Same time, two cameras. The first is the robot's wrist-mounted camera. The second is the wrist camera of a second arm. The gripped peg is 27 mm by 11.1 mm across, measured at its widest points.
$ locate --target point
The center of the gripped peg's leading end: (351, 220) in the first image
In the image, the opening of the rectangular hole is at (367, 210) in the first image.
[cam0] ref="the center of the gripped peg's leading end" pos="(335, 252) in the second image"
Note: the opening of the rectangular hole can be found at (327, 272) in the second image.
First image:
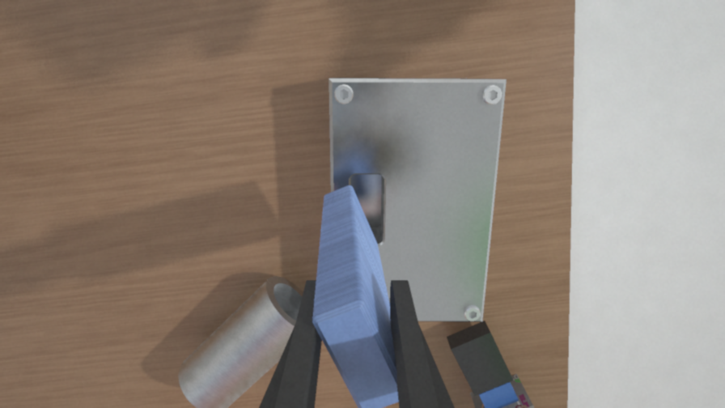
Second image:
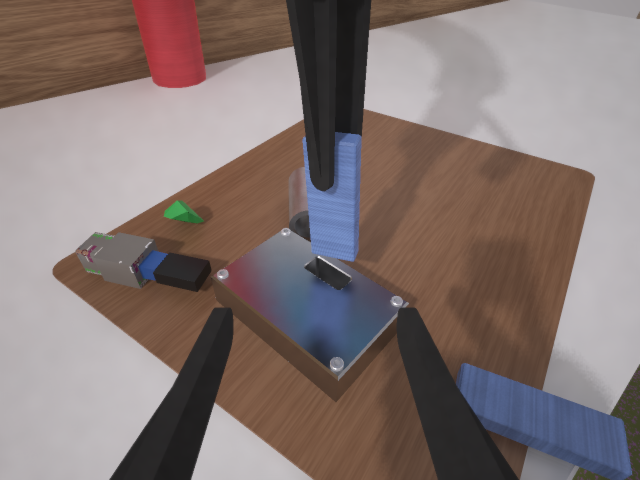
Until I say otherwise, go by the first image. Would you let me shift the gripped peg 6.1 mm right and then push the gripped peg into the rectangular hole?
Not yet. Swing the gripped peg's rear end 3 degrees left and 3 degrees closer to the camera, pivoting on its tip. Roll it 22 degrees clockwise, as seen from its rear end. Then make that move, and slide it straight in.

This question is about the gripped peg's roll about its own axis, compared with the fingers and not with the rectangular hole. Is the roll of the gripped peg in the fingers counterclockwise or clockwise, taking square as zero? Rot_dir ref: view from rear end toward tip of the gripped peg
Counterclockwise
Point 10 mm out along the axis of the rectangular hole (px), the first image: (367, 218)
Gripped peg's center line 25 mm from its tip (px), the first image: (353, 250)
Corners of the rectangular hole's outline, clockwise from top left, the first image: (350, 174), (384, 174), (383, 244), (350, 244)
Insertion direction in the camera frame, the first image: [-0.01, -0.29, 0.96]
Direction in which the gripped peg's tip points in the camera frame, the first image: [-0.05, -0.34, 0.94]
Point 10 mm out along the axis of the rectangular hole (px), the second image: (328, 261)
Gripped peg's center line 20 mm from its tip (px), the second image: (334, 227)
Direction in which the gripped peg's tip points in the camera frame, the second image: [0.05, 0.75, 0.66]
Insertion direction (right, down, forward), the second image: [-0.02, 0.75, 0.66]
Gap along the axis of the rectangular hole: 12.7 mm
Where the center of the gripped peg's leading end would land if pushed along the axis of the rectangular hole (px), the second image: (334, 267)
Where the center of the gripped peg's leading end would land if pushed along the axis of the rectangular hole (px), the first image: (351, 210)

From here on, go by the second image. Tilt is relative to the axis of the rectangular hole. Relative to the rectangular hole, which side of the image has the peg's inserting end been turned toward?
Right

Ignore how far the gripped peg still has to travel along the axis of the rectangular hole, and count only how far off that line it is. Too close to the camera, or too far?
Too far.

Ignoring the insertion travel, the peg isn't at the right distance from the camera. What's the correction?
Bring it closer to the camera.
